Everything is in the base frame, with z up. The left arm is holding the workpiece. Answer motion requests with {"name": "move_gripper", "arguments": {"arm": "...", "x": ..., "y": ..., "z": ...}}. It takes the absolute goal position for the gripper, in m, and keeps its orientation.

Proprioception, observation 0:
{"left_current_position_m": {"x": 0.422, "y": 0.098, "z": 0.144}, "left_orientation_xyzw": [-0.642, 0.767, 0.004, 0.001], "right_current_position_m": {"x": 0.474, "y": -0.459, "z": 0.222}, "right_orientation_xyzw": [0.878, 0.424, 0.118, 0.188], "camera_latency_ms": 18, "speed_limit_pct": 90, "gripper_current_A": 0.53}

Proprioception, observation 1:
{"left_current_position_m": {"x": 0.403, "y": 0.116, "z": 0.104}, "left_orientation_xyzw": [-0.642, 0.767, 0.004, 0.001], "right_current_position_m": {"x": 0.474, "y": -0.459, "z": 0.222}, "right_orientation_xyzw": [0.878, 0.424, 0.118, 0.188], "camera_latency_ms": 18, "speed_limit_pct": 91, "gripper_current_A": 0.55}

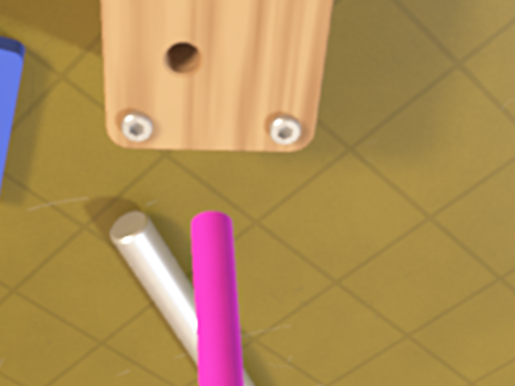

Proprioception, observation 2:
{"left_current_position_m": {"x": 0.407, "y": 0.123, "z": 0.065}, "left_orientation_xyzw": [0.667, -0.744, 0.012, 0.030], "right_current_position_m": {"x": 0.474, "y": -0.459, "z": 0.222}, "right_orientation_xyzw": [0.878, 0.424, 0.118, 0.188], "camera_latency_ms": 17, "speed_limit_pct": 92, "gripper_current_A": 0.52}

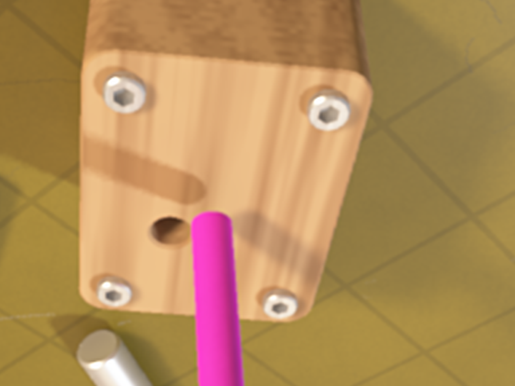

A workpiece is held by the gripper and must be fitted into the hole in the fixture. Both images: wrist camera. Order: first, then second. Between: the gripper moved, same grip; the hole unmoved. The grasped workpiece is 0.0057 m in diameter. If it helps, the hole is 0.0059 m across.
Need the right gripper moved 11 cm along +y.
{"name": "move_gripper", "arguments": {"arm": "right", "x": 0.474, "y": -0.349, "z": 0.222}}
